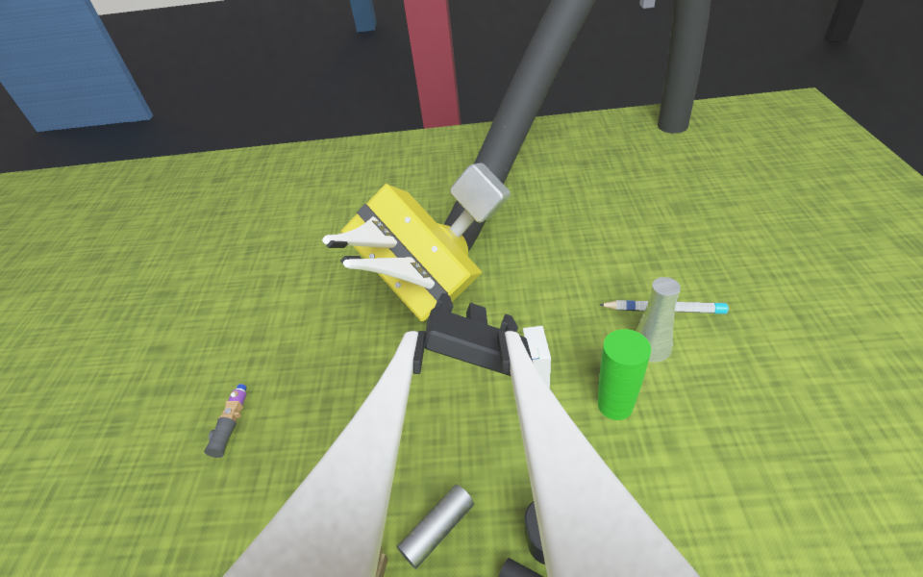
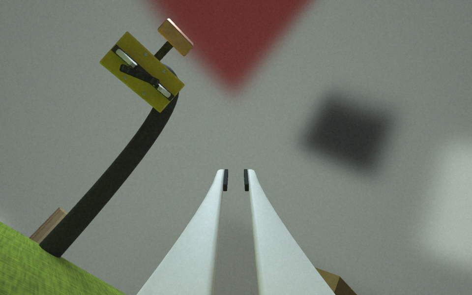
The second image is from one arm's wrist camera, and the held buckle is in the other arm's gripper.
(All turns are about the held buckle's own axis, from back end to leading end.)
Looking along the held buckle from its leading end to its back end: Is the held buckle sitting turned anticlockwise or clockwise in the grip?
Anticlockwise
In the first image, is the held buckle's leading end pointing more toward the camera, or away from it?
Away
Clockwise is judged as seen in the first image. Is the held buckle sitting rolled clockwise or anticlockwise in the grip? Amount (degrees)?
Clockwise, 20°
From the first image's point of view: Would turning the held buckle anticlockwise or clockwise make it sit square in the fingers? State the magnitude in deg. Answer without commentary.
Anticlockwise, 20°
